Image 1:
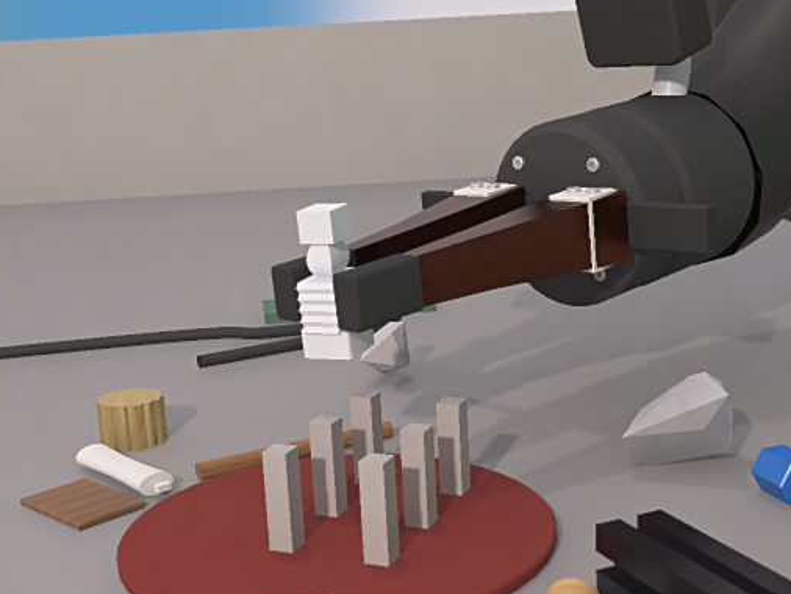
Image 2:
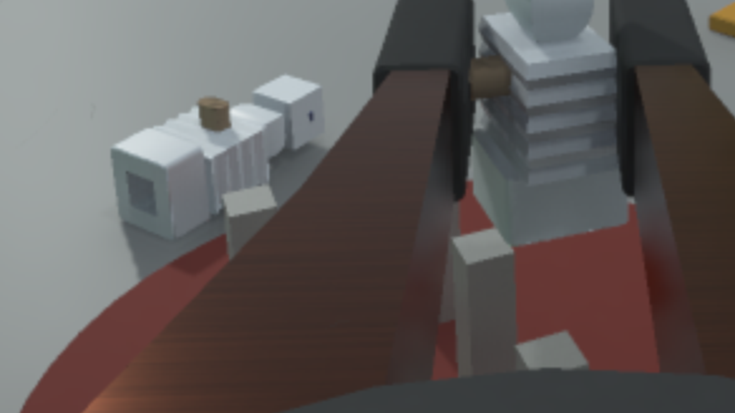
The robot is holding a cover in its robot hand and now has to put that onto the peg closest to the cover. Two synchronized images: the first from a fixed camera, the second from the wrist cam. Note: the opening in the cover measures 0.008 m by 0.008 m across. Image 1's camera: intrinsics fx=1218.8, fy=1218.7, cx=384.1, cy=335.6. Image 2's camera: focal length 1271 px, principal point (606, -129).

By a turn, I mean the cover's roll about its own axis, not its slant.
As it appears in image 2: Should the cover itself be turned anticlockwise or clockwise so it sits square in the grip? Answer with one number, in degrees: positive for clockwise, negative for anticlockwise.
19
